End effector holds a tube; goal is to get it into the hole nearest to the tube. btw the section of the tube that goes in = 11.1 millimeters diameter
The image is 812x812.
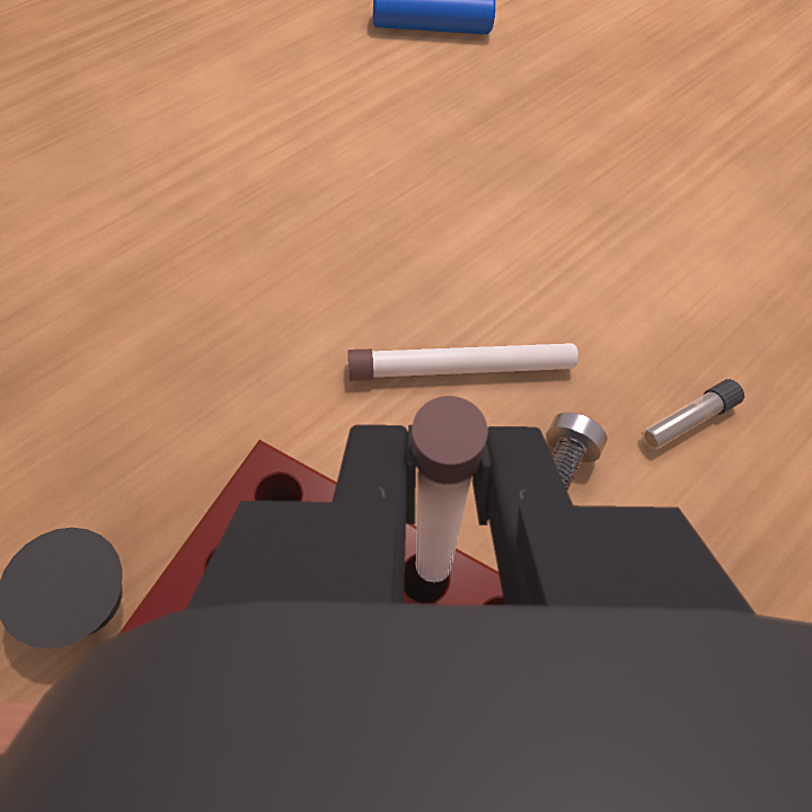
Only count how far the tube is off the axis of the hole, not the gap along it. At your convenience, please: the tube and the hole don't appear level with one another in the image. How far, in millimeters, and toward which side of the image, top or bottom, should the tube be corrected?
Toward the bottom, 3.9 mm
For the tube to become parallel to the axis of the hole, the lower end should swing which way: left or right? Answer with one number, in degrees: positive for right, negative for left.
-5
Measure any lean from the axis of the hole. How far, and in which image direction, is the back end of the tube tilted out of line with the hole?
5° to the left
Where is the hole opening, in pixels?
(424, 577)
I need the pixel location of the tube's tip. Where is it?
(433, 564)
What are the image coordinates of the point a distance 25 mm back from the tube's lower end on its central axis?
(436, 542)
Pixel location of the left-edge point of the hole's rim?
(400, 577)
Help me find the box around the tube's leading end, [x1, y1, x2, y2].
[417, 549, 449, 581]
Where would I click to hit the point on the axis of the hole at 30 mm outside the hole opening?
(436, 553)
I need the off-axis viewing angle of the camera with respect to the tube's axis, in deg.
14
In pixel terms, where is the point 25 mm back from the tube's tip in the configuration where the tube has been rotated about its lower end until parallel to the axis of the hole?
(444, 543)
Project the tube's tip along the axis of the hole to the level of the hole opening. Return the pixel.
(433, 565)
